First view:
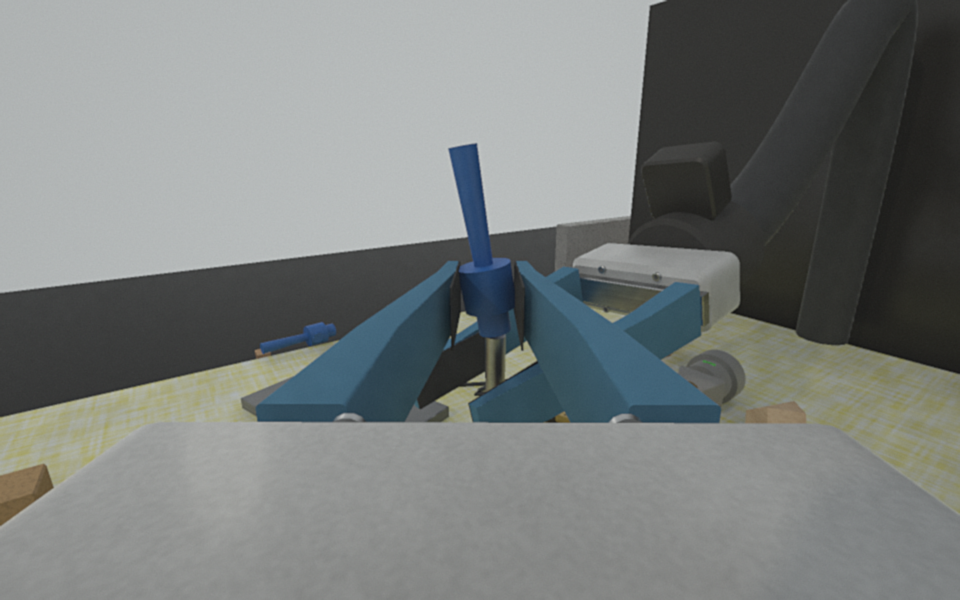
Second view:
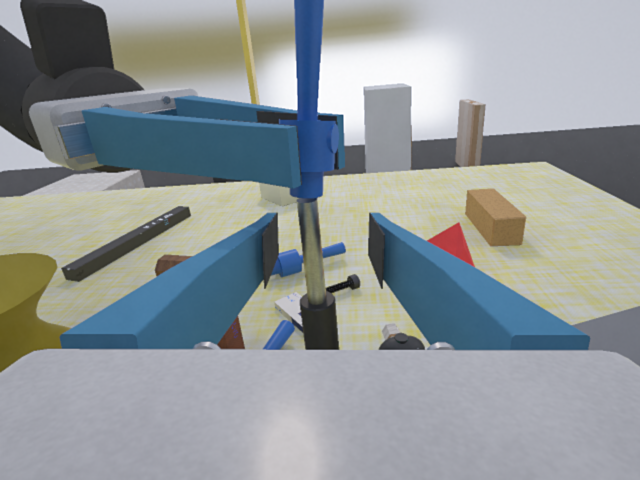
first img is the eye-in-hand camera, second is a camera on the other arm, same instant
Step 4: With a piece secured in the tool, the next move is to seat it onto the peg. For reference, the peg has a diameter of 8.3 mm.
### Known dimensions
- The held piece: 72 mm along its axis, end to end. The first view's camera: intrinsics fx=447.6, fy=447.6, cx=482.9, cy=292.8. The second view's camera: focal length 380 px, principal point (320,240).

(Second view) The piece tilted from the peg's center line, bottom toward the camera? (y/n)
yes
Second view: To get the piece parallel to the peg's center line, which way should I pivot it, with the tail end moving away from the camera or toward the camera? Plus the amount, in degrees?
toward, 7°
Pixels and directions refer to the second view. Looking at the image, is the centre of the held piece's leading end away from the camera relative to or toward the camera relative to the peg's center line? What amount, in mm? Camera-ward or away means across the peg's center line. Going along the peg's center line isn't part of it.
0.0 mm
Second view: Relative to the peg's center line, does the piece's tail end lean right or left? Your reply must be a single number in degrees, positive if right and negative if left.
7
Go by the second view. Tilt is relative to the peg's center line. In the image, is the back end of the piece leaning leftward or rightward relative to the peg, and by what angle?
Rightward, 7°
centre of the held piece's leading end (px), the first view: (495,331)
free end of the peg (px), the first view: (495,335)
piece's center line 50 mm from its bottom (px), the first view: (473,207)
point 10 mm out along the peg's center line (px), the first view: (495,311)
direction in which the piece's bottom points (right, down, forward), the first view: [0.17, 0.94, 0.28]
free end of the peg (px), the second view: (306,199)
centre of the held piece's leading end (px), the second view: (306,195)
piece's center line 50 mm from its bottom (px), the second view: (308,53)
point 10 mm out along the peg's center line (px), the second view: (304,174)
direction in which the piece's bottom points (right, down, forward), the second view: [-0.02, 0.95, 0.30]
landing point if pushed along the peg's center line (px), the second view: (306,199)
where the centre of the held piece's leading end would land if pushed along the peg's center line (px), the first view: (495,335)
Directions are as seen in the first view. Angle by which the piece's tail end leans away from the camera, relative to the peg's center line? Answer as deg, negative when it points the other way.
0
